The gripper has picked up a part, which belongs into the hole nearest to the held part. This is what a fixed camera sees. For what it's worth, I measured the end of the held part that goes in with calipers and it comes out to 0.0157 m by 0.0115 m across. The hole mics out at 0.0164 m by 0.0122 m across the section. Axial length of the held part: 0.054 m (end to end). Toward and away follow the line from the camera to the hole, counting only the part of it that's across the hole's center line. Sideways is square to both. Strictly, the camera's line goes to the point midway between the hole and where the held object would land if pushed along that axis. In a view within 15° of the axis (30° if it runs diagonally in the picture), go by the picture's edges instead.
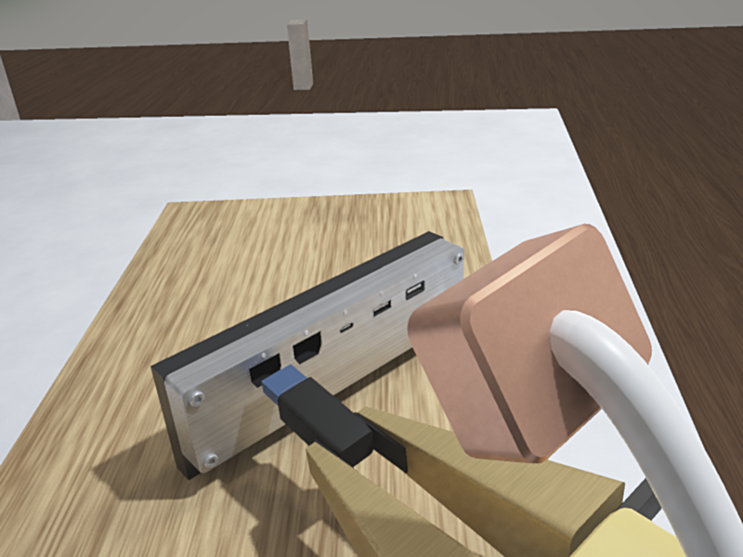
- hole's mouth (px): [266, 371]
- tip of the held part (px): [277, 381]
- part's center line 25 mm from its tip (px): [312, 412]
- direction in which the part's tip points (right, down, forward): [-0.67, -0.43, 0.61]
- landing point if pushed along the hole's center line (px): [269, 375]
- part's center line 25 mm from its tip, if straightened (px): [312, 407]

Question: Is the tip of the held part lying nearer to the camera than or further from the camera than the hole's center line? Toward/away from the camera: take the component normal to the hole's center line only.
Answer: further

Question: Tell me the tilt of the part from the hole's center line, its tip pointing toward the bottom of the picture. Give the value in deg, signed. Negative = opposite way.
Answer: -4

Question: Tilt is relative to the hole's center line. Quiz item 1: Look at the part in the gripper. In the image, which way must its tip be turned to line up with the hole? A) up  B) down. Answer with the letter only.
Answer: B

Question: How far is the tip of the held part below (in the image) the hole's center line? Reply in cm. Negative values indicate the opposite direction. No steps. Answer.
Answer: 0.06

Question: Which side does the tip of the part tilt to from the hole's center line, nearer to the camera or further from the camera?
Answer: nearer
